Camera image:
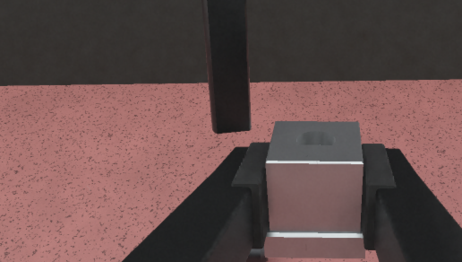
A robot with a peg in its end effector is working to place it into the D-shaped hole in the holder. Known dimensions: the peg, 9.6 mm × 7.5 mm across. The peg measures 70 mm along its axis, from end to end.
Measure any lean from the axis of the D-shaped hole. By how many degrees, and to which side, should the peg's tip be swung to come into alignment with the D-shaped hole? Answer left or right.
2.2 degrees, right
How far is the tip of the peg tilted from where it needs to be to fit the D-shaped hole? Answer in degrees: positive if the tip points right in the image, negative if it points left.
-2.2°
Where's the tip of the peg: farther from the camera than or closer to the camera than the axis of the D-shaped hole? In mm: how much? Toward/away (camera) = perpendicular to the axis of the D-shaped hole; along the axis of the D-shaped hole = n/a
farther, 3 mm
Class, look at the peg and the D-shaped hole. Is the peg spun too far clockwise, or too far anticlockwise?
anticlockwise
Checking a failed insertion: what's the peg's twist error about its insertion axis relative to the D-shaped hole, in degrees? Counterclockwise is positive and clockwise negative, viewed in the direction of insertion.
19.1°
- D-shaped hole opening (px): [315, 139]
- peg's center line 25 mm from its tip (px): [225, 24]
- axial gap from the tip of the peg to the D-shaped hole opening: 3 mm
